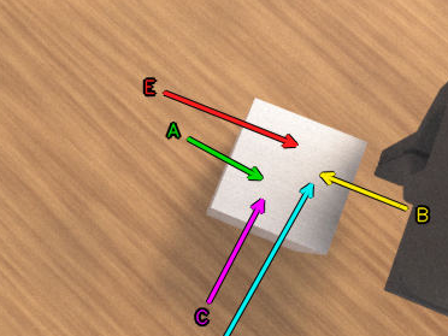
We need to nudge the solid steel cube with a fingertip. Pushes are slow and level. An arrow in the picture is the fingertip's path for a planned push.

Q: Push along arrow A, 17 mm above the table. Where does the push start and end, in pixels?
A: From (188, 139) to (260, 177)

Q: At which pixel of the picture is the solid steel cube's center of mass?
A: (277, 182)

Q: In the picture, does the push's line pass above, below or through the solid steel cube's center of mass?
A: Through it

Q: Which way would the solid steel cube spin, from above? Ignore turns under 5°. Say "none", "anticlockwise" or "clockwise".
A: none
